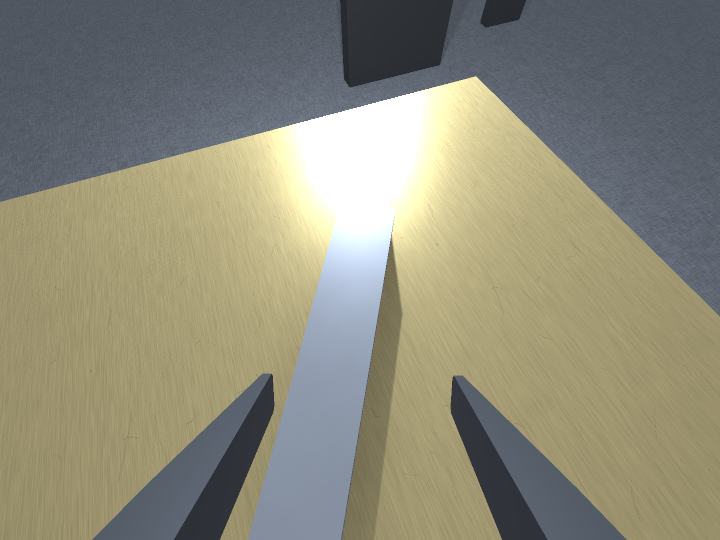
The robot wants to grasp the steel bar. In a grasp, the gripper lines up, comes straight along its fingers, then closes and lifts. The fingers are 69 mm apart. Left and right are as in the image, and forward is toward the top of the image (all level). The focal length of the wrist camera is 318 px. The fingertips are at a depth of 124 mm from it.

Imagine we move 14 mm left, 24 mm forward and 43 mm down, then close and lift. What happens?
It slips out of the fingers as they lift.

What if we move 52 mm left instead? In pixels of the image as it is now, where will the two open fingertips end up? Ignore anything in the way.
(141, 390) and (317, 392)

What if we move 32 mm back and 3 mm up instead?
(258, 492) and (467, 495)

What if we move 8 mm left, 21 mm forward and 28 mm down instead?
(276, 355) and (415, 356)

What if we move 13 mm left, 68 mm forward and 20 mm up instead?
(253, 219) and (411, 219)
